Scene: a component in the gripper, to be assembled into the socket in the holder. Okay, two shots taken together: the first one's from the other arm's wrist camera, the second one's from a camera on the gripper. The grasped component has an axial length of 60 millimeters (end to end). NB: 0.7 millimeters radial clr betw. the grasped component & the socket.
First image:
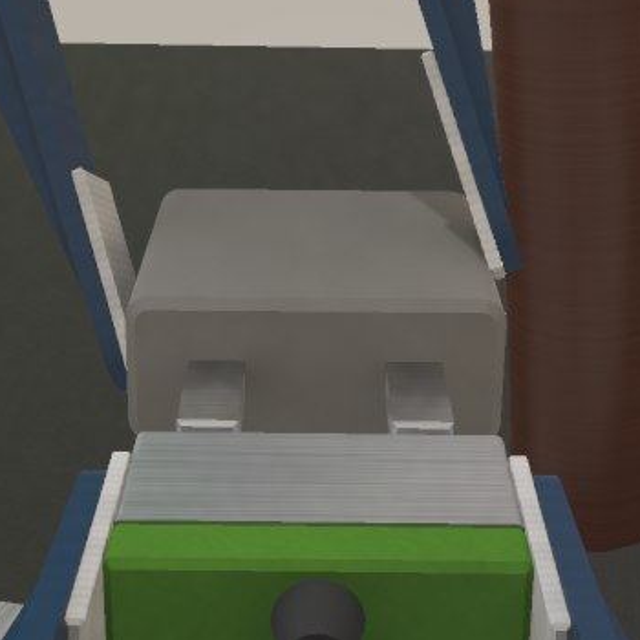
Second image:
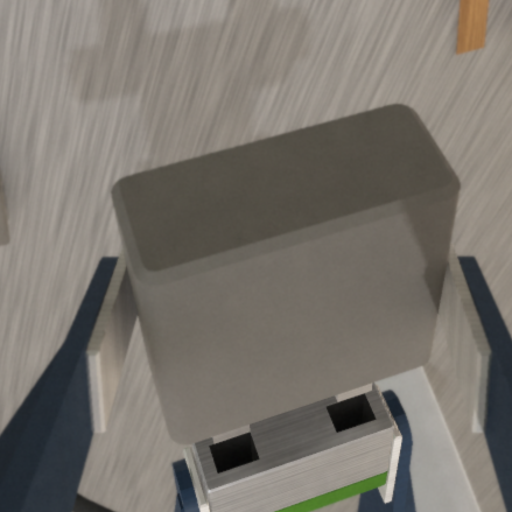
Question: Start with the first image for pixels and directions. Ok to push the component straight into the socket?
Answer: Yes. It's lined up and straight, so guide it straight in.
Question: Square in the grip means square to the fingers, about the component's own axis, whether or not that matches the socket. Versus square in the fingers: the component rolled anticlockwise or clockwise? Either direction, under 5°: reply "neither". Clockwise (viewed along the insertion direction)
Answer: Anticlockwise
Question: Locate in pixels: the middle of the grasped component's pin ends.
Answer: (315,440)
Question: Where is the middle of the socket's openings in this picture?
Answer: (319,481)
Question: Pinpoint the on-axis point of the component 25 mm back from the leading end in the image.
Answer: (315,345)
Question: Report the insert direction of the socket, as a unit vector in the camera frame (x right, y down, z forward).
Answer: [0.00, 0.33, -0.94]
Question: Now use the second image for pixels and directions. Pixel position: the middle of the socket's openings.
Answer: (293,432)
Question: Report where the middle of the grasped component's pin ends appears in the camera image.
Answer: (290,407)
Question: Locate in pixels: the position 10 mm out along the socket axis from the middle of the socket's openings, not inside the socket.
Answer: (293,405)
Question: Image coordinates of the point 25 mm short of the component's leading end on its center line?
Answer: (288,328)
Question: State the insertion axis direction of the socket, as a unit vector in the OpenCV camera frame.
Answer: [0.02, 0.71, 0.71]
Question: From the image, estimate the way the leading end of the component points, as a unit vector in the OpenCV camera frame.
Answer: [0.02, 0.71, 0.71]
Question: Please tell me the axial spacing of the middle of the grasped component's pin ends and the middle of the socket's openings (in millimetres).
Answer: 9.1
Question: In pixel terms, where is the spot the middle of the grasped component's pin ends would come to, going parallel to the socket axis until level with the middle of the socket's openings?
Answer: (290,432)
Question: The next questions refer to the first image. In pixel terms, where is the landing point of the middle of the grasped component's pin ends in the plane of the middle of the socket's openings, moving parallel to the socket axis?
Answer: (314,482)
